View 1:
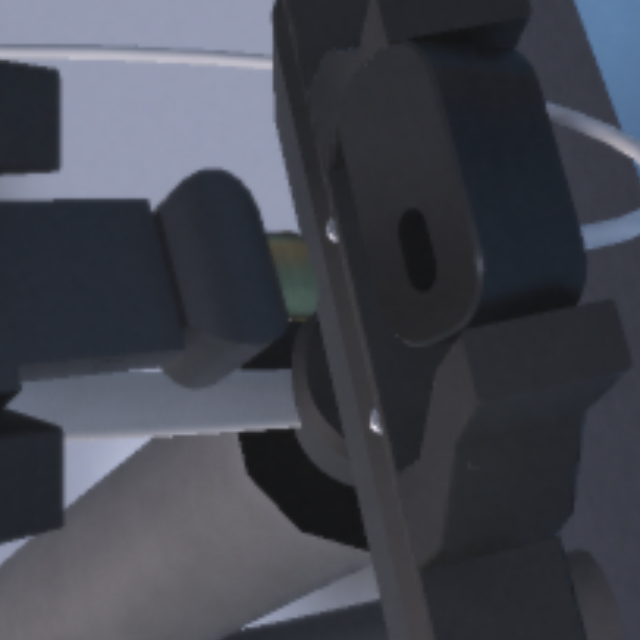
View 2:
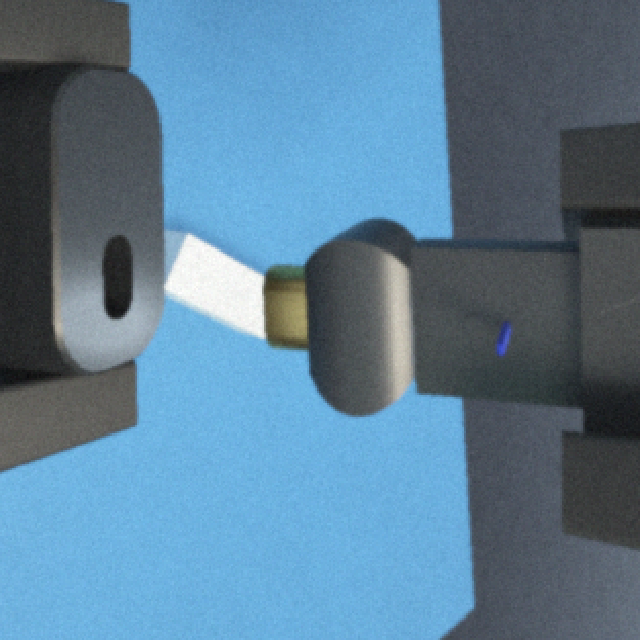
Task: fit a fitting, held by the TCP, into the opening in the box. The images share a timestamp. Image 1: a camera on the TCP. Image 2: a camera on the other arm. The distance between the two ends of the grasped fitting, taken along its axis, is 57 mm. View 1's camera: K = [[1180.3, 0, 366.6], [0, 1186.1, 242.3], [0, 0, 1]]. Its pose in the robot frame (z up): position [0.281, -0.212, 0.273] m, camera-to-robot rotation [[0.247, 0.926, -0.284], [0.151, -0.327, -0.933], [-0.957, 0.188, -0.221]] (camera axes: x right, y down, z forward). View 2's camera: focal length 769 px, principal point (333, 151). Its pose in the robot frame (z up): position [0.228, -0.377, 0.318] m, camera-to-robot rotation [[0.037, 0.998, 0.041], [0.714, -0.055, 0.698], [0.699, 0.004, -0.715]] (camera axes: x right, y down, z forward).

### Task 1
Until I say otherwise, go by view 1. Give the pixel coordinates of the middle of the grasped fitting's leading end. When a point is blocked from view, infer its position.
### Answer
(299, 274)
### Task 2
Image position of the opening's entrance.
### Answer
(417, 250)
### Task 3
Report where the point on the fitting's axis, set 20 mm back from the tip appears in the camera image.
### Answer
(118, 284)
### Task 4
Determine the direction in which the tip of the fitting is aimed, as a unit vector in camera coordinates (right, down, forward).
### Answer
[0.78, -0.03, 0.62]
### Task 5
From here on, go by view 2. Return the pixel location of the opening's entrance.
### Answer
(118, 277)
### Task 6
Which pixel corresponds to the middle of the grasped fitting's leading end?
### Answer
(271, 305)
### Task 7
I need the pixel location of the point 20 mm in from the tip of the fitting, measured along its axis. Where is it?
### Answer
(455, 316)
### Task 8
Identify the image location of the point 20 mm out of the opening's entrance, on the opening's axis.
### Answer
(276, 285)
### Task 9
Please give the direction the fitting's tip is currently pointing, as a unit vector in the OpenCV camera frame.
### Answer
[-0.95, 0.01, 0.32]
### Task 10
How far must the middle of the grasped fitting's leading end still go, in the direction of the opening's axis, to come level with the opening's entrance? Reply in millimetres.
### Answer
18 mm
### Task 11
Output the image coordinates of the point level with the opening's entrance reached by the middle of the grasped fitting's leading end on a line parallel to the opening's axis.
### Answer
(134, 297)
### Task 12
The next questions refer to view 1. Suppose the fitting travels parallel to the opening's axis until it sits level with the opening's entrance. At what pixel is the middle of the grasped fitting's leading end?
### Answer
(438, 265)
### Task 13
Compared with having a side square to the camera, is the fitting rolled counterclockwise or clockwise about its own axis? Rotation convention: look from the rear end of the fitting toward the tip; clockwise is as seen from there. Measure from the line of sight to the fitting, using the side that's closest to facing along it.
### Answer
counterclockwise
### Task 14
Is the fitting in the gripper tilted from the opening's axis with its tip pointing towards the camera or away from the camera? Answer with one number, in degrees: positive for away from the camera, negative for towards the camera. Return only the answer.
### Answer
+3
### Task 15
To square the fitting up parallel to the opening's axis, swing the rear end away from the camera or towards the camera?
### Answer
away
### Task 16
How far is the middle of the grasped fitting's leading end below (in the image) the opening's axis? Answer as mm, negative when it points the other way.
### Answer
+2
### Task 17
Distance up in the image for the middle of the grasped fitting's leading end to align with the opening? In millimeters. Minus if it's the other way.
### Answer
+2
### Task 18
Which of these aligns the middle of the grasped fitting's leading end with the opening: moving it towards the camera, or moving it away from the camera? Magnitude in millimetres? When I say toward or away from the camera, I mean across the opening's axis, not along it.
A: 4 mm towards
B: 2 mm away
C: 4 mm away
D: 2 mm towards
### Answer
C
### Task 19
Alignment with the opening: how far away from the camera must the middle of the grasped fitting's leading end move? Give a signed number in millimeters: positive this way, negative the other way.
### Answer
+4
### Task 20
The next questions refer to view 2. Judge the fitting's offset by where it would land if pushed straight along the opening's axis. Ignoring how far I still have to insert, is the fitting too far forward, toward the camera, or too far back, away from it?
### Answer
It's too far back.
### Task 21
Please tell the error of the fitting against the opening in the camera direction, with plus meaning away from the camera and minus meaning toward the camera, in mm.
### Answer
+3 mm
